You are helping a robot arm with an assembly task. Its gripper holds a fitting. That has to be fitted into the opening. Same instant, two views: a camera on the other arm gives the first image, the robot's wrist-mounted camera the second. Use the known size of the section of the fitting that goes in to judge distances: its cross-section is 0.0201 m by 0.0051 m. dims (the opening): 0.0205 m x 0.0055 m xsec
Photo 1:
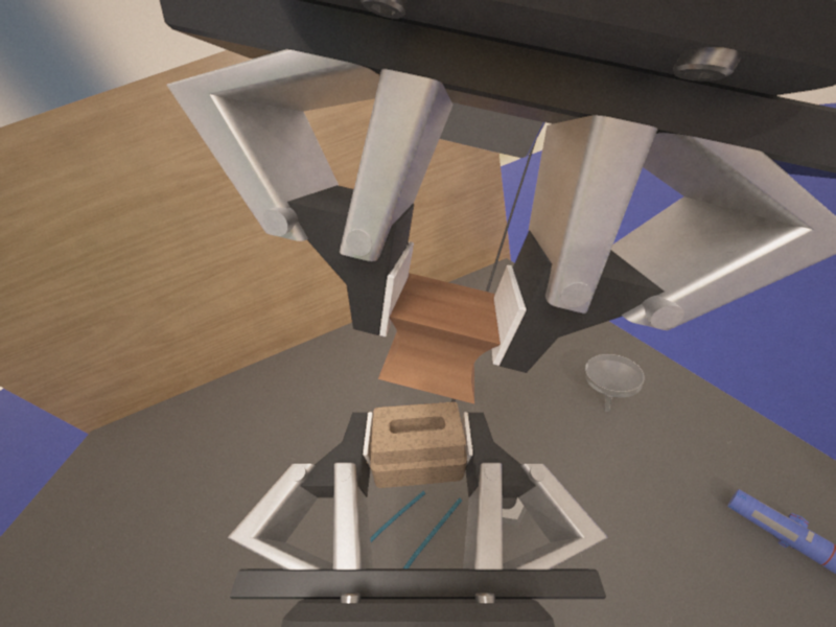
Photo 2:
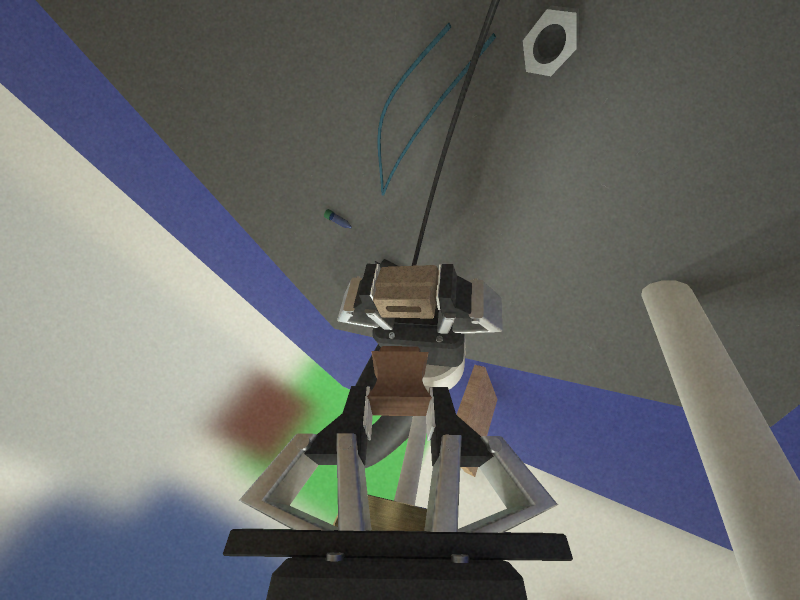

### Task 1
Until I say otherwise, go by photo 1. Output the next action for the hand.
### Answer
Swing the fitting's rear end 11 deg left, pivoting on its leading end. Roll it 14 deg counterclockwise, as seen from its rear end. Move the fitting 0.003 m left. Then push it straight in.
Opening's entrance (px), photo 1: (417,424)
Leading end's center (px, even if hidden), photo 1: (426,379)
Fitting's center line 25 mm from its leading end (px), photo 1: (445,314)
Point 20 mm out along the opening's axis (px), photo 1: (416,389)
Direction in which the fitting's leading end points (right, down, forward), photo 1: [-0.18, 0.81, 0.55]
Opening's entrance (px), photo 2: (403,309)
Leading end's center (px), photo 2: (400,348)
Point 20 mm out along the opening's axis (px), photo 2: (395,340)
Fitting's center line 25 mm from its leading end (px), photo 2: (399,398)
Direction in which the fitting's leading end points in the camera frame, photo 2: [0.01, -0.75, 0.66]
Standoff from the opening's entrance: 0.025 m
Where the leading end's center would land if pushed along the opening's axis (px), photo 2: (408,309)
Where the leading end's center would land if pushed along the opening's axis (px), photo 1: (425,424)

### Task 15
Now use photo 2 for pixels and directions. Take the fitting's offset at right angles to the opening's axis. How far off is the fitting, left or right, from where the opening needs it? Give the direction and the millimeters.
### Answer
3 mm right

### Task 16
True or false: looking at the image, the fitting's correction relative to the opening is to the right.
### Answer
False
